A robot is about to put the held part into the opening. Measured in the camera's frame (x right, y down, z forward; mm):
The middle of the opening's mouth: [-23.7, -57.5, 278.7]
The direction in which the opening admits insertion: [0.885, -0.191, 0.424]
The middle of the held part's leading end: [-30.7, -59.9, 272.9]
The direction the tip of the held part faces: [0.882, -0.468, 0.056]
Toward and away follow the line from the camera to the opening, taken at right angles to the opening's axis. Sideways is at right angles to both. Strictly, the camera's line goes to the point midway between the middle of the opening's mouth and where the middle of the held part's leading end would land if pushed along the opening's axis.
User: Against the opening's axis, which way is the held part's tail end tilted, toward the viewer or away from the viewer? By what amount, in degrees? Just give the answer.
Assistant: 17 deg away
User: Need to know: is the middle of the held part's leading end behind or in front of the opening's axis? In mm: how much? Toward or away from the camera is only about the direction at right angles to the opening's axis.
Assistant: 1.6 mm in front
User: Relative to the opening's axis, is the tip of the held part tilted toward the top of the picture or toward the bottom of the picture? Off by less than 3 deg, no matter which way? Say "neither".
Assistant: Up
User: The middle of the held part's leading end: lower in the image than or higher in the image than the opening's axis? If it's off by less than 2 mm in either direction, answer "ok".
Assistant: Higher
